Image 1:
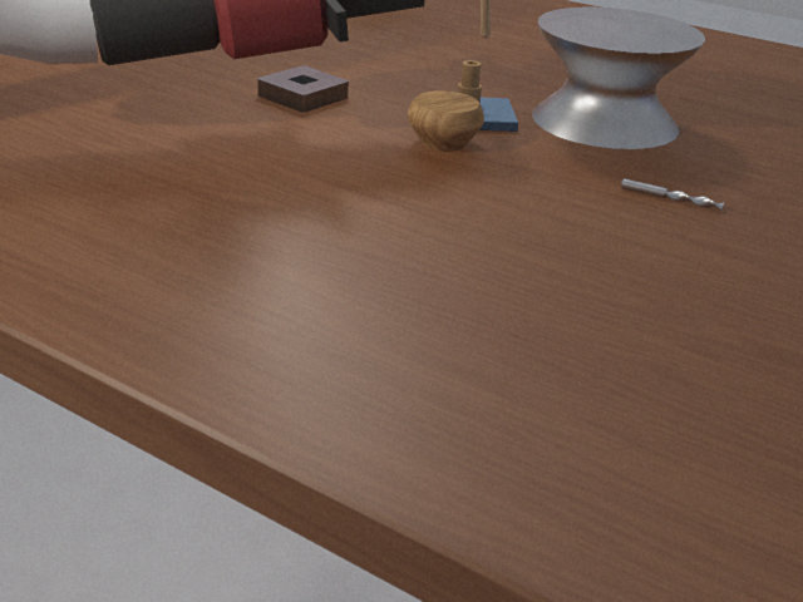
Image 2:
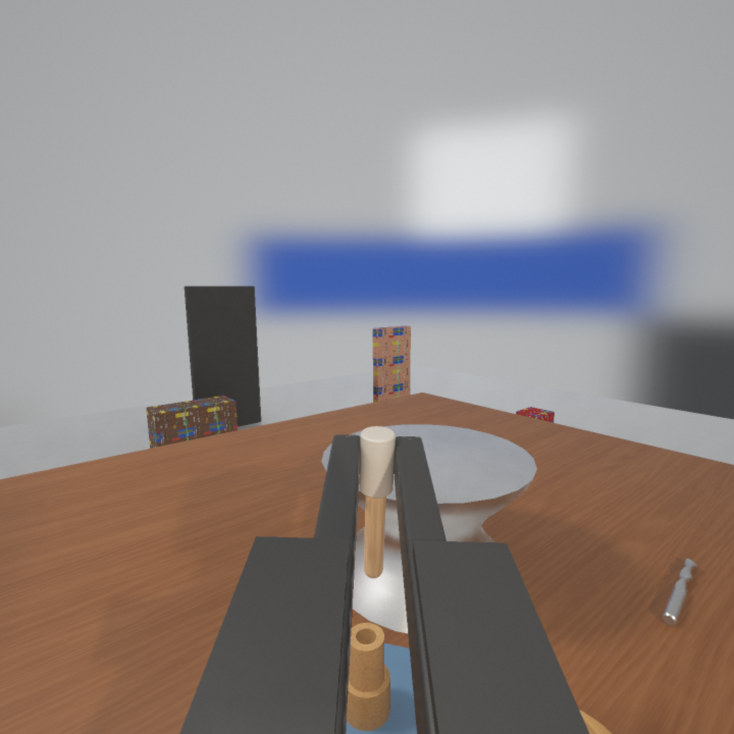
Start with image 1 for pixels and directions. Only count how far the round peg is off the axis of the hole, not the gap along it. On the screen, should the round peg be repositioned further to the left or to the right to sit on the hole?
It should be repositioned further to the left.
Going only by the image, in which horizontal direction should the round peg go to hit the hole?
Leftward
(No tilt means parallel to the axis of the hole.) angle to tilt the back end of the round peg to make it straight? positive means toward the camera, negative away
-5°
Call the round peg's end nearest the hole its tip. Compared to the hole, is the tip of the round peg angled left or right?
Right.
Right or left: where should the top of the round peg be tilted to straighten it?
right
